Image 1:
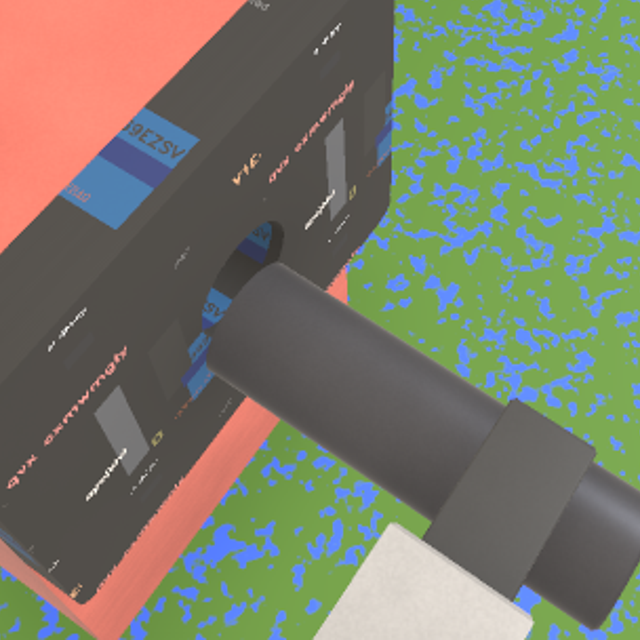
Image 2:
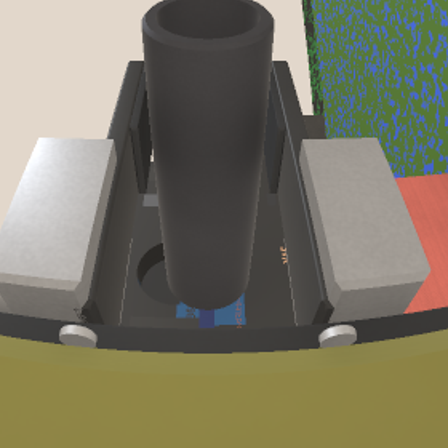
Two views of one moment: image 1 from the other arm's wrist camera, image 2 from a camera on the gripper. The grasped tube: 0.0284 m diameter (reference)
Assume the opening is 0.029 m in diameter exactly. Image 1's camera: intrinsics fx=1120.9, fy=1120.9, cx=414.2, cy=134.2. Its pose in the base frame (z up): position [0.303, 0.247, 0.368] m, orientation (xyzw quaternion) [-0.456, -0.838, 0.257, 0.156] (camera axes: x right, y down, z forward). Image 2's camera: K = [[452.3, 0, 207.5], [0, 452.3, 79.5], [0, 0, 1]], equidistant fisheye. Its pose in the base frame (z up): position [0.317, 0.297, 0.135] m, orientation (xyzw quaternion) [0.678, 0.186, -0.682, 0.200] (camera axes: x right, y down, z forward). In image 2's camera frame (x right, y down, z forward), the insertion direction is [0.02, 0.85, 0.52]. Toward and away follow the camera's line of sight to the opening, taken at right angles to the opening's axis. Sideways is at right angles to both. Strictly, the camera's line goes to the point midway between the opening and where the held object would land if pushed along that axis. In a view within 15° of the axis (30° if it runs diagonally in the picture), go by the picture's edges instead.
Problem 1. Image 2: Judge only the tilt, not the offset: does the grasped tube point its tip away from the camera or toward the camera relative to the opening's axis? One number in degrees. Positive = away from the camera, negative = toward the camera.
1.0
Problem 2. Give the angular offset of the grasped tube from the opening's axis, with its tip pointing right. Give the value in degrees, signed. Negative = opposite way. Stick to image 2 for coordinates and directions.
-1.1
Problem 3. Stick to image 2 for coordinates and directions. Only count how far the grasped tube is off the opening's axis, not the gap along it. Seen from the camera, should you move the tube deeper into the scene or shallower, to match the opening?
Deeper
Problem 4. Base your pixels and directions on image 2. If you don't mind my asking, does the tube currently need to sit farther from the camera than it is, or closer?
farther
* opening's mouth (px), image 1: [244, 278]
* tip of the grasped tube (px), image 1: [246, 317]
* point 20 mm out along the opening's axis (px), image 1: [319, 324]
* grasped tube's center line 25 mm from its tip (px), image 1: [337, 376]
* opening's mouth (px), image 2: [177, 270]
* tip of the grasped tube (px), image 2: [207, 275]
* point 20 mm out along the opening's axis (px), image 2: [172, 236]
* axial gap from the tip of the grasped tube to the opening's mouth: 2 mm
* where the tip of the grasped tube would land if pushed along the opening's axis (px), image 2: [208, 278]
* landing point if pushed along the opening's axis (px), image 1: [240, 312]
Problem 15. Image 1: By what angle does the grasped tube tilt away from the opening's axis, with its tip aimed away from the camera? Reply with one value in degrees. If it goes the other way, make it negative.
-0.9
